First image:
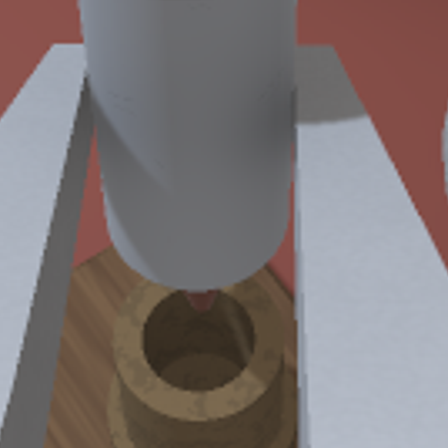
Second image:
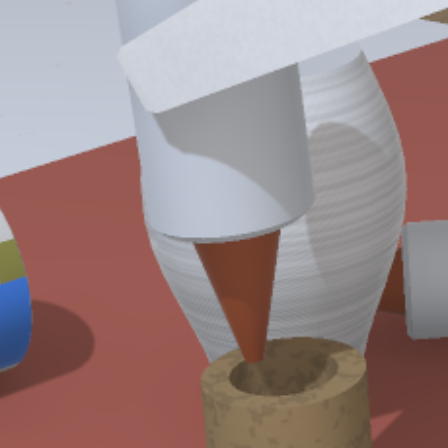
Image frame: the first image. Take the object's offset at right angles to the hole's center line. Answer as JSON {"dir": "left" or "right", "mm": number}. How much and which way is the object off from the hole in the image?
{"dir": "right", "mm": 0.6}
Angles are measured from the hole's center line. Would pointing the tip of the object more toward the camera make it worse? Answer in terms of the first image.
Yes
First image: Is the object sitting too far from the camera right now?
Yes
